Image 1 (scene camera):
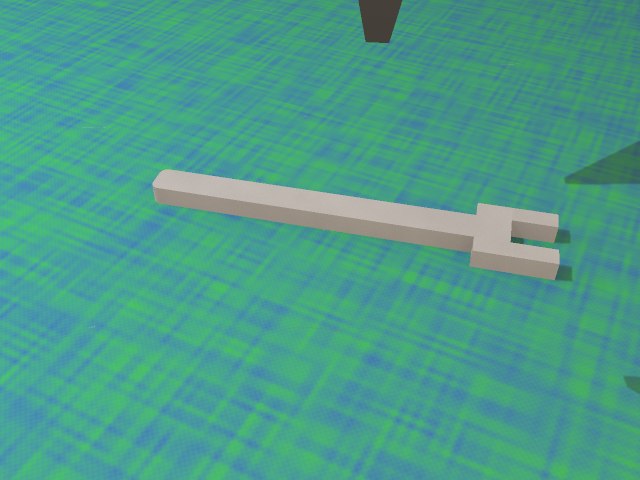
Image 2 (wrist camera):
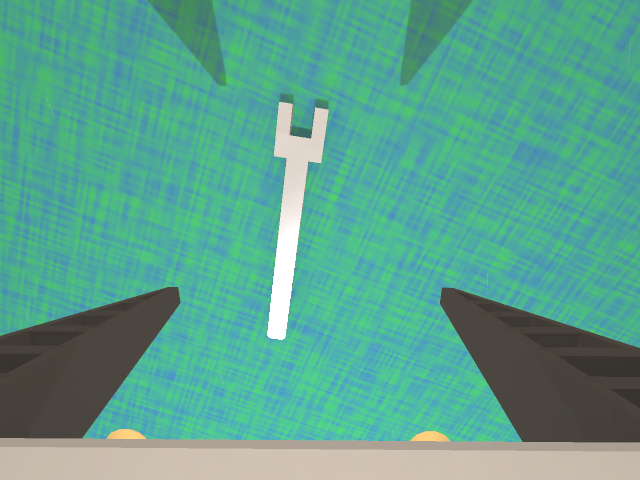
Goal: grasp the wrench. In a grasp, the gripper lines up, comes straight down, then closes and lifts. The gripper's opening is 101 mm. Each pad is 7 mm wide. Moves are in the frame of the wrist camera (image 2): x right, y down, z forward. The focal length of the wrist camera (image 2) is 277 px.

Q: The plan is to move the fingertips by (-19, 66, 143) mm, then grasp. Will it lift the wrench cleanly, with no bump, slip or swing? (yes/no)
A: no

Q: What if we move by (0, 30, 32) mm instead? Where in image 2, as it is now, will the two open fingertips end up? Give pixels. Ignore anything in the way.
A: (211, 342) and (412, 343)

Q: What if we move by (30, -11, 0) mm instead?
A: (257, 267) and (519, 267)

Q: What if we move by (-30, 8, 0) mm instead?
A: (102, 316) and (363, 317)

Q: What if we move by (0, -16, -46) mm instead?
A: (75, 261) and (531, 262)
